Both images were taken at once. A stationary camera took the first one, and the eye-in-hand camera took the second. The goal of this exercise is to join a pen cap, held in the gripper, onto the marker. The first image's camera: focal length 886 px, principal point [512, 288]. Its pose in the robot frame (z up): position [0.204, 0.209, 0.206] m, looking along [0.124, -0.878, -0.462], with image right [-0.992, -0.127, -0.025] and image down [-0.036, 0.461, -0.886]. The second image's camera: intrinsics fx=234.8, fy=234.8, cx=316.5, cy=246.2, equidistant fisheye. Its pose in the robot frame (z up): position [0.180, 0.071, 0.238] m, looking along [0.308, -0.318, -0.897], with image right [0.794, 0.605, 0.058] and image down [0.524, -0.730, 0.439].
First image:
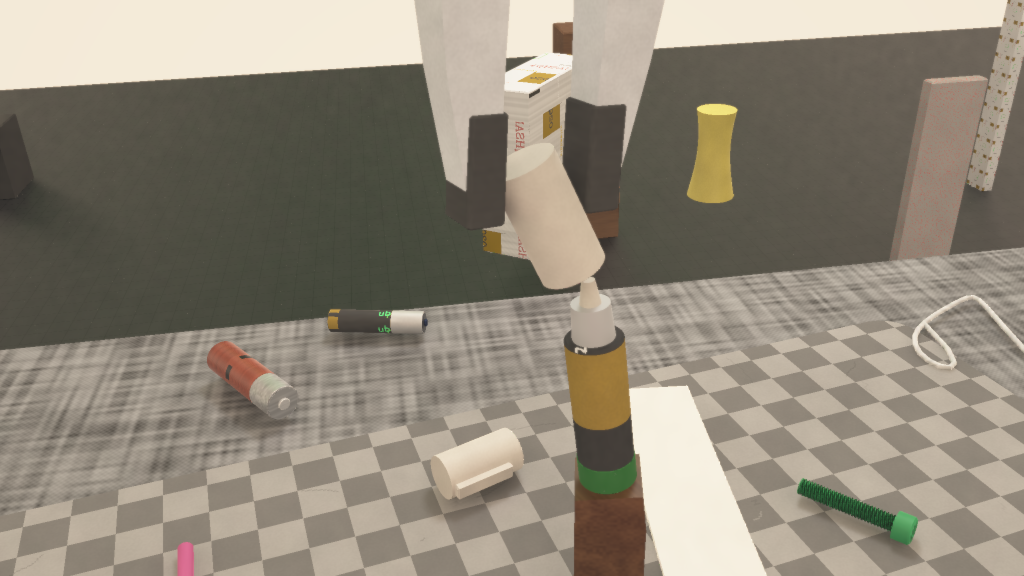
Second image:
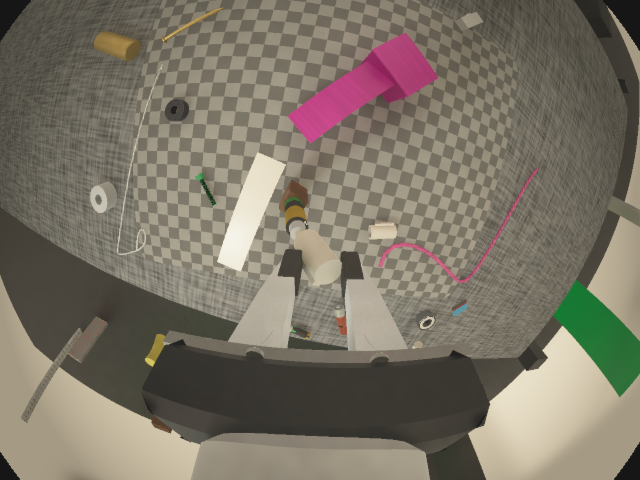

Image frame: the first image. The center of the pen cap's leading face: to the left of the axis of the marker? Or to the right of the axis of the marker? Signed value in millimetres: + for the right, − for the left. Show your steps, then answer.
Leading end at [573, 269], marker at [588, 279]
Gap along the axis ≈ 4.5 mm
Pushed straight on, it lands at [575, 286]
Its miss has a component of 13.2 px to the left
Scale that way ≈ 4.3 px/mm
Offset = 13.2 / 4.3 = 3.1 mm
Answer: -3.1
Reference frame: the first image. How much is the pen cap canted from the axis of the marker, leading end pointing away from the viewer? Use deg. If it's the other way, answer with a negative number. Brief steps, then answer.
If it were straight, the pen cap would be seen about 64° from end-on
It's seen about 63° from end-on
Its back end leans 64 - 63 = 1° toward the viewer, so its leading end points away from the viewer
Answer: 1
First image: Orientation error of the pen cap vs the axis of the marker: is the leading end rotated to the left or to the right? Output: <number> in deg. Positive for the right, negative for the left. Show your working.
Leading end at [573, 269]
20 mm back along its center line: [537, 196]
If it were straight, that would be at [564, 187]
The difference has a component of 27.9 px to the left
At about 4.56 px/mm, that's 27.9 / 4.56 = 6.1 mm
Its back end leans asin(6.1 / 20) = 18° that way, so its leading end points to the right
Answer: 18
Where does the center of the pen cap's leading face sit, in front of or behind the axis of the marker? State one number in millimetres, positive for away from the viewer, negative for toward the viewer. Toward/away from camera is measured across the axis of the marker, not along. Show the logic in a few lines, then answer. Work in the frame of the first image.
The first image: leading end at [573, 269], marker at [588, 279]
The second image: leading end at [306, 240], marker at [298, 238]
Let g be the gap along the axis, d the offset away from the first image's camera, and s the offset to the right in the first image
s ≈ -3.1 mm
In the first image it looks 2.8 mm out along the axis: 0.89 g + 0.45 d = 2.8
In the second image it looks 4.0 mm across the axis (right is positive): -0.62 d - 0.79 s = 4.0
Solving: g = 4.4 mm, d = -2.5 mm
Answer: -2.5
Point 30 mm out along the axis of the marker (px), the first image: [575, 158]
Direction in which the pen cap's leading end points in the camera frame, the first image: [0.43, 0.79, 0.44]
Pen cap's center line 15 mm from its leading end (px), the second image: [317, 256]
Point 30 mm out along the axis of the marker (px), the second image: [303, 267]
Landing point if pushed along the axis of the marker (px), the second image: [305, 237]
